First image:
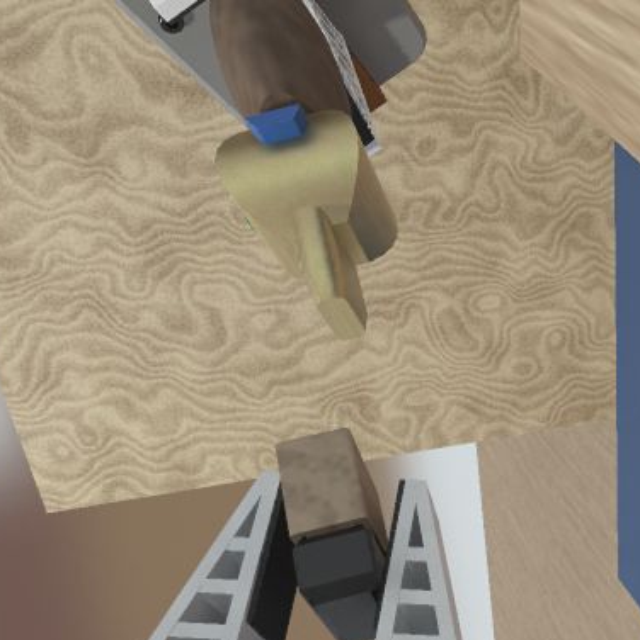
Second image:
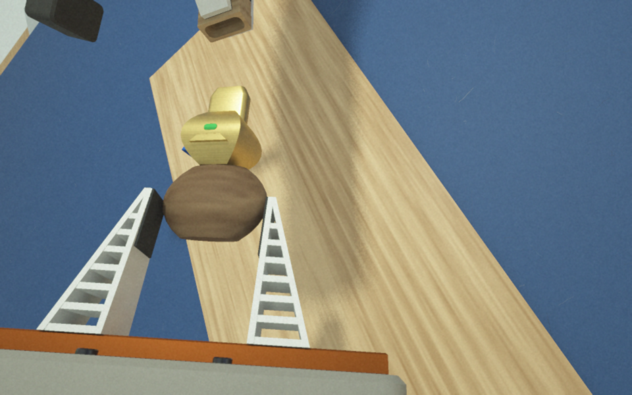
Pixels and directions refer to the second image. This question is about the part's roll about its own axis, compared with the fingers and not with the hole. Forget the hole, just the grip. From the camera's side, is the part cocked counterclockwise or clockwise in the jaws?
counterclockwise

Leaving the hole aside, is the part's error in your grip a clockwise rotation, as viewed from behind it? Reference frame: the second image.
No

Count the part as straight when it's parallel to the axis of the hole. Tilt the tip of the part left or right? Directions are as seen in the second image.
Left

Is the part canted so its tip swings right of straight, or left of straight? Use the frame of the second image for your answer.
Right

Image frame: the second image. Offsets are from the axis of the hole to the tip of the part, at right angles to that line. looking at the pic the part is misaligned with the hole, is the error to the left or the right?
to the right

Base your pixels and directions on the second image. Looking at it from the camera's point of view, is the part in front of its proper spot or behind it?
behind

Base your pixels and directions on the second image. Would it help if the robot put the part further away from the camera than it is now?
No

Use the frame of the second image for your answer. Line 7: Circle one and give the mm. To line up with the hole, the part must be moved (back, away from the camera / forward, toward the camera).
Forward, toward the camera, 5.1 mm

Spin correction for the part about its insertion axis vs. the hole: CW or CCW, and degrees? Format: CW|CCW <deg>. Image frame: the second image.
CCW 6.5

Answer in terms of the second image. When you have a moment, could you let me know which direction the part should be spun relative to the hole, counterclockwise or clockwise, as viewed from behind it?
Counterclockwise

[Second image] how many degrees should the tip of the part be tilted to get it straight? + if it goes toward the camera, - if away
-4.5°

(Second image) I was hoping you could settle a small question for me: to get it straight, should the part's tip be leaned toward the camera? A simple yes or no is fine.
No
